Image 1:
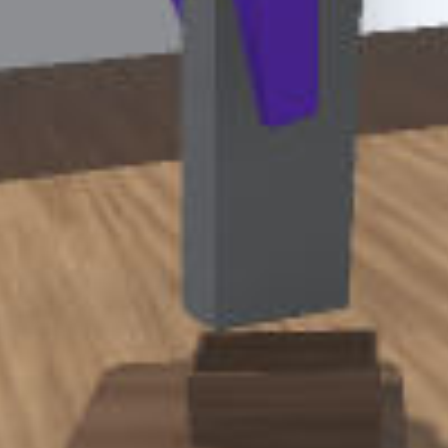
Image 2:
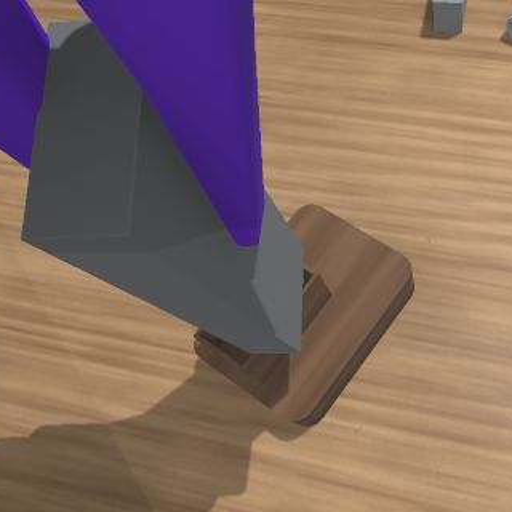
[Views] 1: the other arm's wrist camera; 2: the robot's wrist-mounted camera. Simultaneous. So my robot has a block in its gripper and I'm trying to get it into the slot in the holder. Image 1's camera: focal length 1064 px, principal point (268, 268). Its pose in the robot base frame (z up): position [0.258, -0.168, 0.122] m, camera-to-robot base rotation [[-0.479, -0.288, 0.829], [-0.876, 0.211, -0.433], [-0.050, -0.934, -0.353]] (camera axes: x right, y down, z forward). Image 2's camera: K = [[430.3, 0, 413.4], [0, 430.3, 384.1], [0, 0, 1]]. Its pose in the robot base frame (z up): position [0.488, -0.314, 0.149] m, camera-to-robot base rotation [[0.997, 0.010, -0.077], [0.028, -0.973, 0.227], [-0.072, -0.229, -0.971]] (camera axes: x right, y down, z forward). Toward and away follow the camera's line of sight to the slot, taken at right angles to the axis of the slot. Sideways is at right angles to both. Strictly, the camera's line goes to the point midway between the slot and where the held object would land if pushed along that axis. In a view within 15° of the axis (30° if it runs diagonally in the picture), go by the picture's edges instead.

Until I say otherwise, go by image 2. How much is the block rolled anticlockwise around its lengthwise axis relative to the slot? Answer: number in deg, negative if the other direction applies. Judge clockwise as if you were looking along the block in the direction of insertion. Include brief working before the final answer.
Across its lower end, its midline runs from (276, 353) to (280, 248)
Matched to the slot, that would run from (245, 344) to (310, 256)
So it's rolled about 35° anticlockwise
=> 35

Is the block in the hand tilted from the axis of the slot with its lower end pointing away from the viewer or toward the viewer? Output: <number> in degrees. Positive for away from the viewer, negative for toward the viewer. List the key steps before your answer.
Lower end at (278, 300)
50 mm back along its center line: (175, 206)
If it were straight, that would be at (172, 183)
The difference has a component of 18.6 px toward the viewer
At about 4.65 px/mm, that's 18.6 / 4.65 = 4.0 mm
Its upper end leans asin(4.0 / 50) = 5° that way, so its lower end points away from the viewer
=> 5

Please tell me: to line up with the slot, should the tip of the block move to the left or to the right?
left

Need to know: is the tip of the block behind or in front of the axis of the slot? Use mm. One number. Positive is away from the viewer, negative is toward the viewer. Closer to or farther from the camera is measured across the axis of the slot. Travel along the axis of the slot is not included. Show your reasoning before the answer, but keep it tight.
Image 2: lower end at (278, 300), slot at (256, 304)
Image 1: lower end at (266, 309), slot at (284, 351)
Let g be the gap along the axis, d the offset away from image 2's camera, and s the offset to the right in image 2
s ≈ 5.6 mm
In image 2 it looks -3.3 mm out along the axis: 0.55 g + 0.83 d - 0.03 s = -3.3
In image 1 it looks 8.9 mm out along the axis: 0.9 g - 0.41 d + 0.11 s = 8.9
Solving: g = 5.7 mm, d = -7.6 mm
=> -7.6
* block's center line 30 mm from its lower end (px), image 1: (269, 167)
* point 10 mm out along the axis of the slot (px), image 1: (282, 306)
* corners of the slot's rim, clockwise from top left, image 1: (204, 334), (372, 332), (373, 370), (192, 372)
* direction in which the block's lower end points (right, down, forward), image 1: [-0.02, 0.96, 0.29]
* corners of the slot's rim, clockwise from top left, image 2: (269, 246), (313, 274), (241, 366), (198, 335)
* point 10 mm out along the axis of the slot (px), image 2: (241, 290)
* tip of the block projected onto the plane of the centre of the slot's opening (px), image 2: (285, 308)
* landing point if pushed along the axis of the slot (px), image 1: (267, 334)

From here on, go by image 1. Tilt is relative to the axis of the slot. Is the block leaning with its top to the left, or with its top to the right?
Top to the right

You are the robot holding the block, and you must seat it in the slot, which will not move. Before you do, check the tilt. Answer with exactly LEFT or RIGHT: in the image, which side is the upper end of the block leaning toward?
RIGHT
